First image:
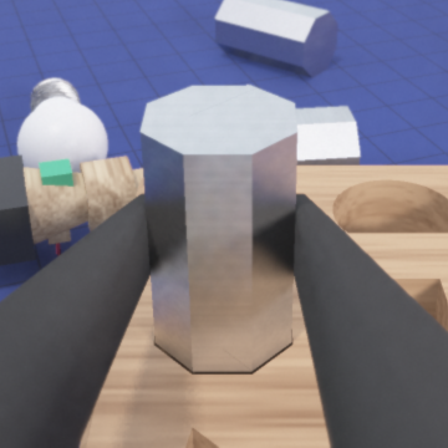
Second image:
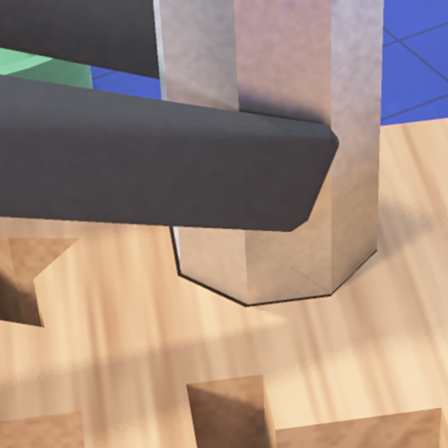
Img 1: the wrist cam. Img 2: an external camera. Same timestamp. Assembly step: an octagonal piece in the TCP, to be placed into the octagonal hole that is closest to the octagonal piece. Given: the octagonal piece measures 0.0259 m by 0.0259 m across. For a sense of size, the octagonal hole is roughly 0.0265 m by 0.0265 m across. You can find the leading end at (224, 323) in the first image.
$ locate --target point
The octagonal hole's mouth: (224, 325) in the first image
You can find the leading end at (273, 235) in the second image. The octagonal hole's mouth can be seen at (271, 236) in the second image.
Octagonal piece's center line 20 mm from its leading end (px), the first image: (222, 239)
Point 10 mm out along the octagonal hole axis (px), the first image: (223, 284)
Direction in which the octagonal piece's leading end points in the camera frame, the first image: [0.00, 0.89, 0.47]
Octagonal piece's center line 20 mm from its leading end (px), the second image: (269, 112)
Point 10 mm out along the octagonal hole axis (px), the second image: (269, 177)
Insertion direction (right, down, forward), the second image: [0.05, 0.75, 0.66]
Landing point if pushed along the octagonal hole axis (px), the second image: (273, 236)
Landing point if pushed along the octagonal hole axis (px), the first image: (224, 324)
